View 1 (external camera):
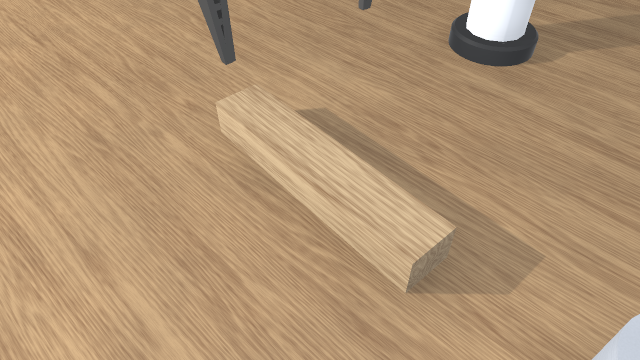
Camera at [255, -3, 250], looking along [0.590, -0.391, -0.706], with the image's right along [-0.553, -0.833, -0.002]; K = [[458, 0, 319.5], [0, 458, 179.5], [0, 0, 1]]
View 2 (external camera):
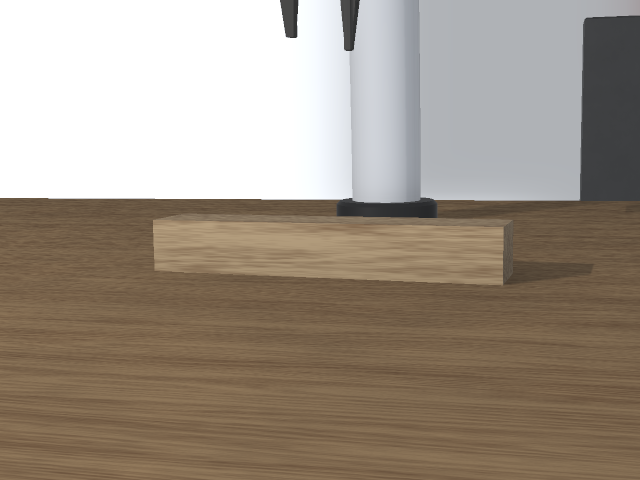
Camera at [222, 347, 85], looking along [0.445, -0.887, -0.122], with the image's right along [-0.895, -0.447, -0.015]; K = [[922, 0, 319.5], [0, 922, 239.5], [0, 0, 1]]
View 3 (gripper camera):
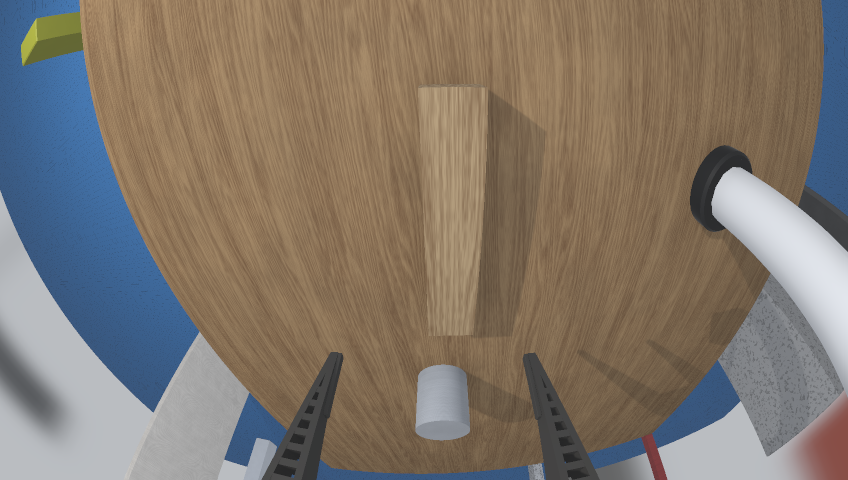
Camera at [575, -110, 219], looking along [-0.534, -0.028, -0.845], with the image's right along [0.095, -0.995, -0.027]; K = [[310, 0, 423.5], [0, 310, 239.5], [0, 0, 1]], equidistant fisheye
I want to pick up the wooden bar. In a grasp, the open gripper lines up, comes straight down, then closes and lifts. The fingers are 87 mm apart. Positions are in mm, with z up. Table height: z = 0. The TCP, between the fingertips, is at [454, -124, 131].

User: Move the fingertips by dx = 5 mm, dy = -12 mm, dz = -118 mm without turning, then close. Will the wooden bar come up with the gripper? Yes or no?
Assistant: Yes

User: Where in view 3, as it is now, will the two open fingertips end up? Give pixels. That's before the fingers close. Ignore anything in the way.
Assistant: [393, 226] and [506, 226]

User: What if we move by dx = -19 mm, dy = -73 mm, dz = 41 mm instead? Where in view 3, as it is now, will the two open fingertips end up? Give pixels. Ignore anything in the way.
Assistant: [488, 455] and [643, 427]

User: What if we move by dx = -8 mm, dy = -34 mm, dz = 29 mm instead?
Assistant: [408, 424] and [591, 410]

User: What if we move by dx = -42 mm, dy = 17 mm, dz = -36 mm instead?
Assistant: [335, 346] and [467, 349]

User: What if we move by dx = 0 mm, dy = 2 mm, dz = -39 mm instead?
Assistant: [353, 300] and [505, 301]

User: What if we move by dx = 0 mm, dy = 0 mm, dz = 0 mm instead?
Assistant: [343, 355] and [523, 356]

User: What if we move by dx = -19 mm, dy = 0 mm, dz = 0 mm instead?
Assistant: [346, 375] and [511, 377]

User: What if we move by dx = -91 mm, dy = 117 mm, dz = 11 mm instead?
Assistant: [210, 405] and [309, 428]

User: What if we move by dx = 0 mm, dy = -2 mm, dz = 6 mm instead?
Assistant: [344, 364] and [528, 365]
